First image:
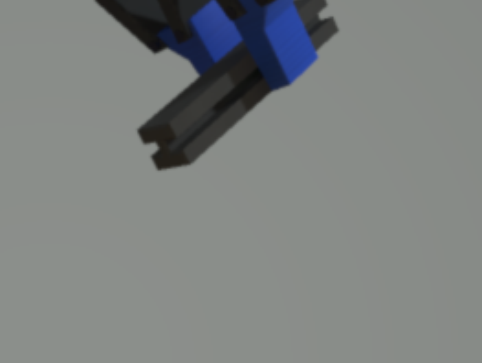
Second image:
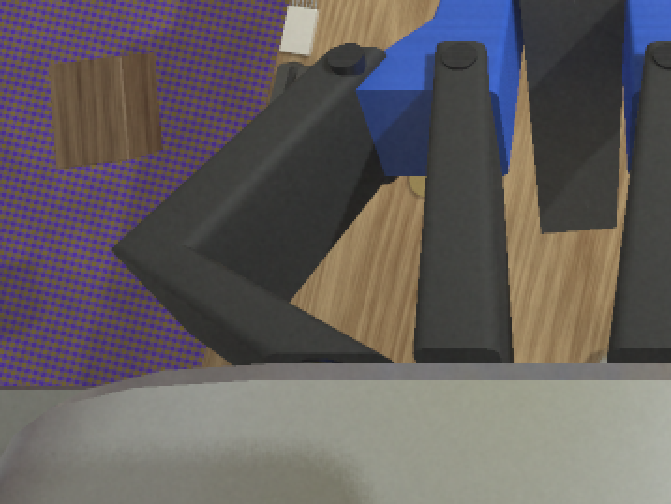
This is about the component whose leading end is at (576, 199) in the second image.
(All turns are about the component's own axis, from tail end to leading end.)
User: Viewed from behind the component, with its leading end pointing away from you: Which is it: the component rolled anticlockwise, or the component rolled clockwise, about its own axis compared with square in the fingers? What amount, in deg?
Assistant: Anticlockwise, 5 degrees
